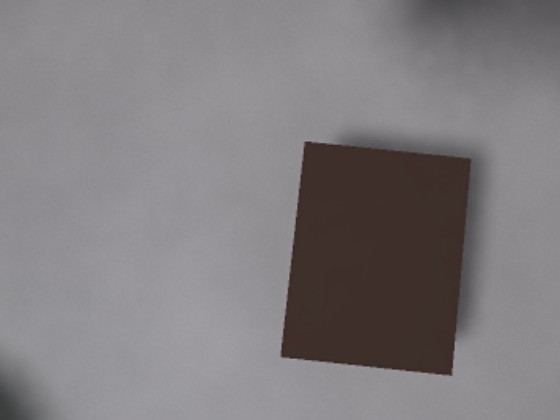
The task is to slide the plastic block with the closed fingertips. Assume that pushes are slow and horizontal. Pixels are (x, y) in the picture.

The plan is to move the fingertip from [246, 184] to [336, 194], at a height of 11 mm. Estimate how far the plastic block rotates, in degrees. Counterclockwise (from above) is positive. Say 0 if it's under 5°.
-19
